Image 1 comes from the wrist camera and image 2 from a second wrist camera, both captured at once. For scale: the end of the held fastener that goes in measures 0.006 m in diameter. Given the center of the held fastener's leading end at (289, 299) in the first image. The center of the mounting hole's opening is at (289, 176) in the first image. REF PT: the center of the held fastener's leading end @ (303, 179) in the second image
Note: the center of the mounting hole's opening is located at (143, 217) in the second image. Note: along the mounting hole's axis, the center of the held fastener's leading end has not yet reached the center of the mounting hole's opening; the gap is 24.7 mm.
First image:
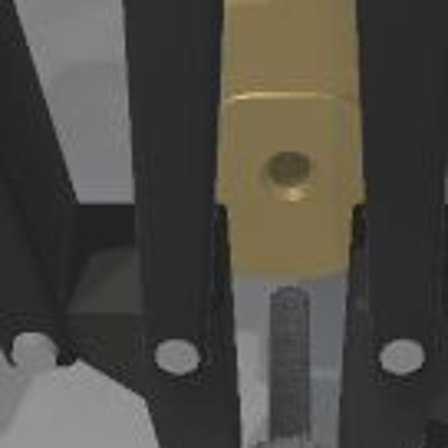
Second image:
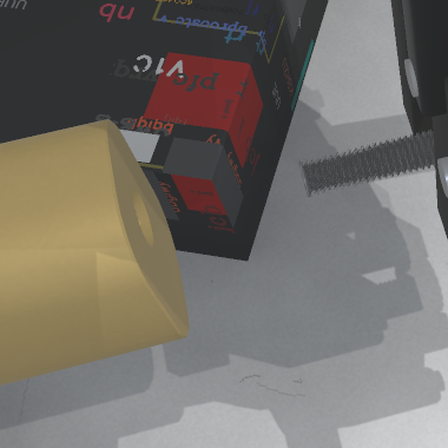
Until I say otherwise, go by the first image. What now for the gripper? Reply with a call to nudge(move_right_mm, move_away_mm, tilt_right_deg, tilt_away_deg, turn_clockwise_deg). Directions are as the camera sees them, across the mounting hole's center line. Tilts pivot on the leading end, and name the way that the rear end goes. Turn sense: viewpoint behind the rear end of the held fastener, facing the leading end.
nudge(0.0, -0.2, 0, 0, 0)
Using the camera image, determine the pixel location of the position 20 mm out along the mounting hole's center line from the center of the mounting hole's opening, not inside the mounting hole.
(289, 274)
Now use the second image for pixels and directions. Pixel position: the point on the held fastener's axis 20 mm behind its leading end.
(427, 149)
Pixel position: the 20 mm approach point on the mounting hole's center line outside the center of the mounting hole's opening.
(272, 186)
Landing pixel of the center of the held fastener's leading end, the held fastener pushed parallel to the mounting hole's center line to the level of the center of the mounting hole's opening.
(143, 218)
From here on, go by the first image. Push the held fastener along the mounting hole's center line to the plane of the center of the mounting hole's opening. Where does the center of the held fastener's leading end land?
(289, 177)
